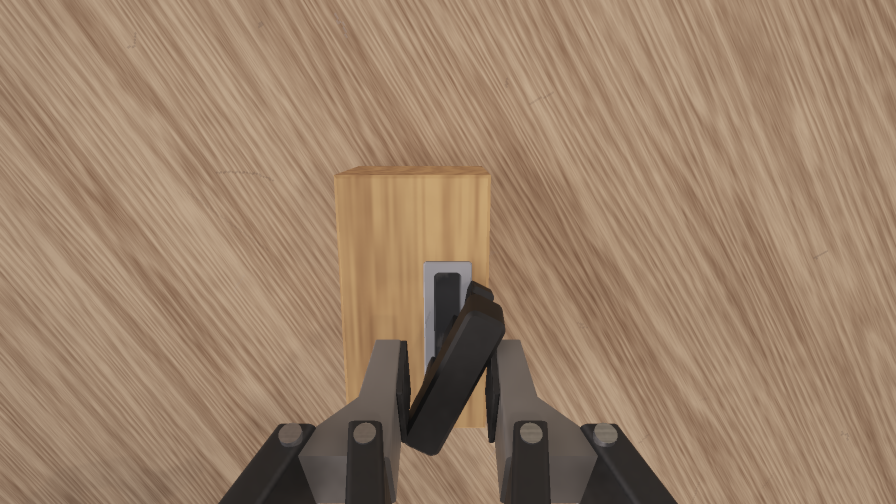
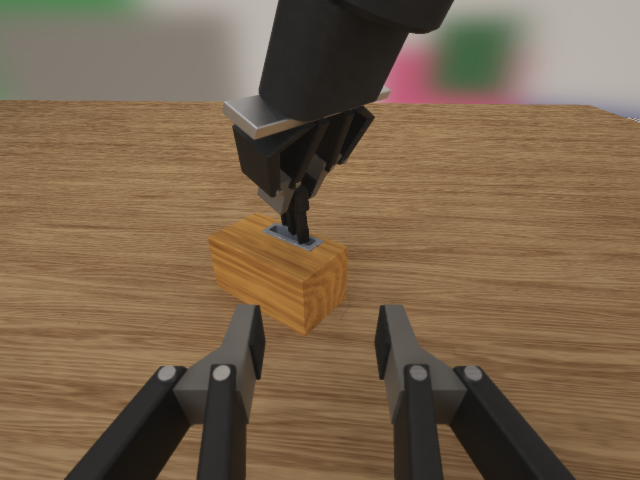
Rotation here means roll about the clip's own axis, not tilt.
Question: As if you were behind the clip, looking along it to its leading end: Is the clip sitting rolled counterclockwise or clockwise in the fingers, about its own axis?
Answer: clockwise
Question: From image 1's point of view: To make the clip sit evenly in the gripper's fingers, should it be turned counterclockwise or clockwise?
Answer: counterclockwise
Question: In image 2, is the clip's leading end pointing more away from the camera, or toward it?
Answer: away
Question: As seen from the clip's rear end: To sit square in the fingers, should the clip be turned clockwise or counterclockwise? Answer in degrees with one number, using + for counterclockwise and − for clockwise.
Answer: 26.0
